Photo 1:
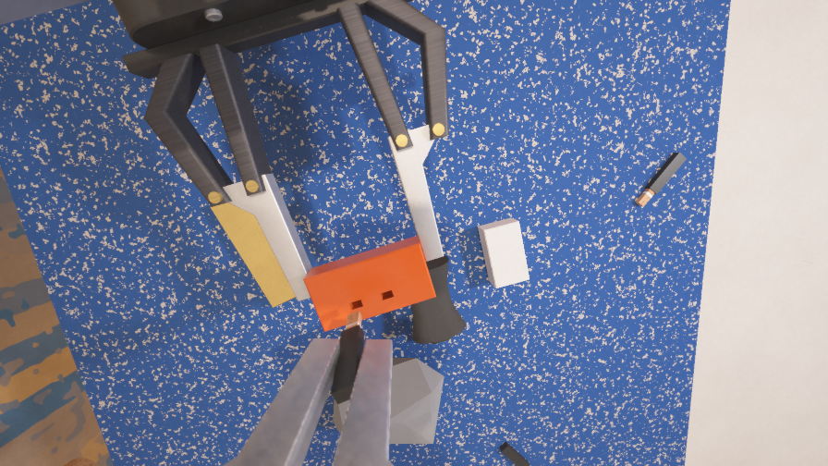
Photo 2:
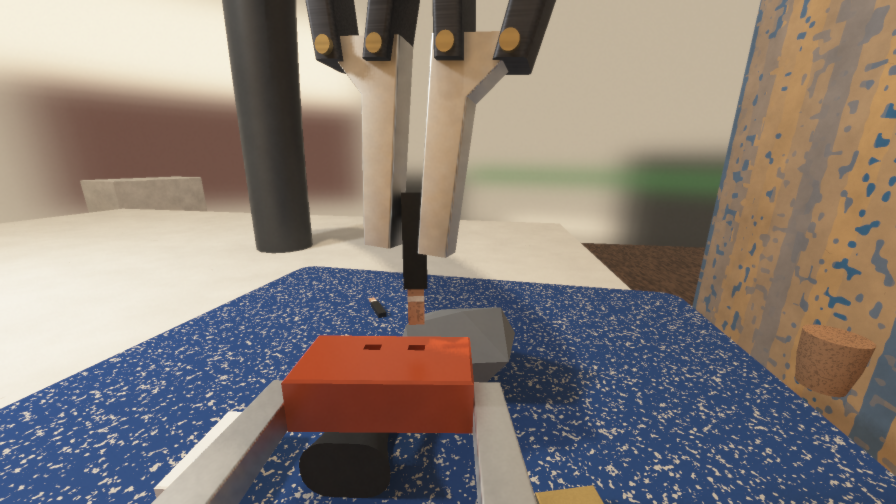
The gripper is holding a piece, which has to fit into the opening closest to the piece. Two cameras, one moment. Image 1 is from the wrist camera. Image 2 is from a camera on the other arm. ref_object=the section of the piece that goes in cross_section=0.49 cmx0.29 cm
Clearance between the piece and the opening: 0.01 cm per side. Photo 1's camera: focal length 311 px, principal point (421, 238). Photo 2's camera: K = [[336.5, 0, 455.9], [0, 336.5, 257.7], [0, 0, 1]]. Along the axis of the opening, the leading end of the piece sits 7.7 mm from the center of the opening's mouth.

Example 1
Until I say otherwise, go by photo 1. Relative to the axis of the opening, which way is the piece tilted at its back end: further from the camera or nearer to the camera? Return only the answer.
Further
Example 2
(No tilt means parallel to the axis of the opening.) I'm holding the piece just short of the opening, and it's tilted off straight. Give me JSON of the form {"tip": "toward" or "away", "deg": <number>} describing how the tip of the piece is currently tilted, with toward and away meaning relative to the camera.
{"tip": "toward", "deg": 6}
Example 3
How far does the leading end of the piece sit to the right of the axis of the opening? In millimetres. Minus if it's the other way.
0.6
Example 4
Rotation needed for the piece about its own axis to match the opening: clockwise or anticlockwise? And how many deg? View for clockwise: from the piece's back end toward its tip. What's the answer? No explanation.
4° clockwise
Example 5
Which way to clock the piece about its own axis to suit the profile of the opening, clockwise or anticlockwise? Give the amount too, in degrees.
4° clockwise
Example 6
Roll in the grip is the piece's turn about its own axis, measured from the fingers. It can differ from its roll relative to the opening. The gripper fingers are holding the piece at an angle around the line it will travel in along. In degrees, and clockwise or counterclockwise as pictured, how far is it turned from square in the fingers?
22 degrees, counterclockwise
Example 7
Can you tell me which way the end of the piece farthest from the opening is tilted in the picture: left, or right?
Right
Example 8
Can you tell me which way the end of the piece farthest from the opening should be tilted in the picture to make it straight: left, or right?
Left
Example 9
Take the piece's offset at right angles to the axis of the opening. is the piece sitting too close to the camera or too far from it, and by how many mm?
too far from the camera, 1.0 mm
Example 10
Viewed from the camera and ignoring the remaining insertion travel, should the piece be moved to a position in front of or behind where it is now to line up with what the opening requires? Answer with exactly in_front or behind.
in_front
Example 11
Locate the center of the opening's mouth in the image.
(356, 304)
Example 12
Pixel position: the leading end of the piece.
(354, 315)
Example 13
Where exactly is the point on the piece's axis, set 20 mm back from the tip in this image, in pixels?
(351, 348)
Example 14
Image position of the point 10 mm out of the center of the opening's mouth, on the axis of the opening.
(353, 315)
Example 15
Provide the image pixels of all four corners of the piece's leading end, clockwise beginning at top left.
(347, 314), (358, 310), (361, 316), (350, 320)
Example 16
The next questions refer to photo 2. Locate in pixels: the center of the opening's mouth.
(416, 347)
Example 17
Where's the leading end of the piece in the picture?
(416, 323)
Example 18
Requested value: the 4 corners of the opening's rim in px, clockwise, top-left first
(408, 344), (425, 344), (424, 350), (407, 350)
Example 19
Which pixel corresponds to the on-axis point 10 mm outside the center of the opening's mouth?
(416, 318)
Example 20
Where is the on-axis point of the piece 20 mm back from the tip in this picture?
(415, 259)
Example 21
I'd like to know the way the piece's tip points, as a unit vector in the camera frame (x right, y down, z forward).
[0.01, 0.99, 0.13]
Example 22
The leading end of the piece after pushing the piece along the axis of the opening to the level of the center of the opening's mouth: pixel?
(417, 345)
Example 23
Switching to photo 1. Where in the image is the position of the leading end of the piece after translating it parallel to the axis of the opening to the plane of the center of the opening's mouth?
(357, 307)
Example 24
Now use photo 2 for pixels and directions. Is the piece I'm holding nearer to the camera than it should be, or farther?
It's farther than it should be.
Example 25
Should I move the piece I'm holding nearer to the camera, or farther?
I should move it nearer.
